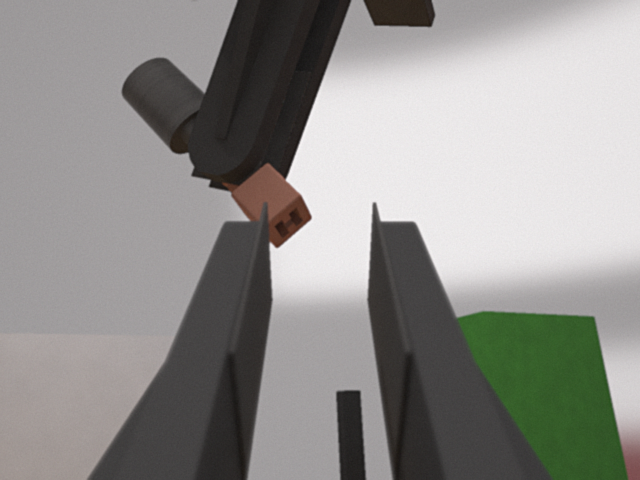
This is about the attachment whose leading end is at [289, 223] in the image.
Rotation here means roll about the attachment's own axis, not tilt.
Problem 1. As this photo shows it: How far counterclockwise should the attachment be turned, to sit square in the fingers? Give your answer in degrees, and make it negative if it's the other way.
13
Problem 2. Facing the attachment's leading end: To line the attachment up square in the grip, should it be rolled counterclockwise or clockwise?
counterclockwise
